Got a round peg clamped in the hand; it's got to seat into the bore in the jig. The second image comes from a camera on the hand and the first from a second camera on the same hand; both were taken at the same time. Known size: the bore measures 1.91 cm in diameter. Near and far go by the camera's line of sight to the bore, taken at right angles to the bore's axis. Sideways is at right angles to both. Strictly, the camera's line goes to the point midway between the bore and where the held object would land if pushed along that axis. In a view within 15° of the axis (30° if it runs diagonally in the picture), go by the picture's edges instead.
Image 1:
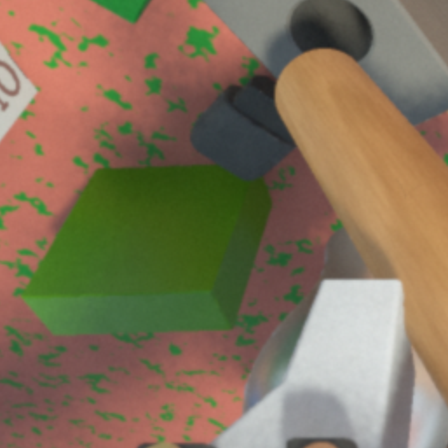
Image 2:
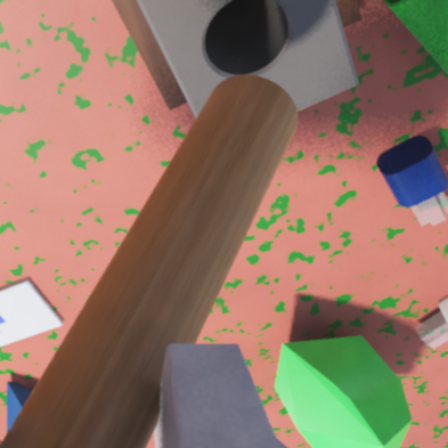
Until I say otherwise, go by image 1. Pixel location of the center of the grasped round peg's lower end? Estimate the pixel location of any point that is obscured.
[320, 90]

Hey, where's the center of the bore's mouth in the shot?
[330, 34]

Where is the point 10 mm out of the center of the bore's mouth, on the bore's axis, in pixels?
[323, 59]

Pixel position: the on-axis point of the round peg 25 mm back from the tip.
[358, 144]

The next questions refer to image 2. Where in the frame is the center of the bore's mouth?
[246, 38]

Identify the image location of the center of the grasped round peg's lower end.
[254, 109]

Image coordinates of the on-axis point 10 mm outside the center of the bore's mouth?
[255, 59]

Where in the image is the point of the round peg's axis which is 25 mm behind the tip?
[210, 190]

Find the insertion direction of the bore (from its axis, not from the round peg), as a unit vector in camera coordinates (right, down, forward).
[0.00, -0.71, 0.70]

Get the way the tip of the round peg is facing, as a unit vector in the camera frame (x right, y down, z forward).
[0.46, -0.74, 0.50]

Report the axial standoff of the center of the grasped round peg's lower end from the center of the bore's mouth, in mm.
25.7 mm

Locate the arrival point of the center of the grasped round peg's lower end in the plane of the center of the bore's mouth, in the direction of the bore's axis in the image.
[233, 50]

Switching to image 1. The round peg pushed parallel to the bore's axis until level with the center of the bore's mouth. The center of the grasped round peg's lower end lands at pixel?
[340, 23]

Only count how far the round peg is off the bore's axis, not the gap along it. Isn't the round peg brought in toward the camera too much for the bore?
Yes

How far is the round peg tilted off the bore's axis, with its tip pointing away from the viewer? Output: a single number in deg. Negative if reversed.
+21

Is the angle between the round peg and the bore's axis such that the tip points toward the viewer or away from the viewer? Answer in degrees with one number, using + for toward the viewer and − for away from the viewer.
-21
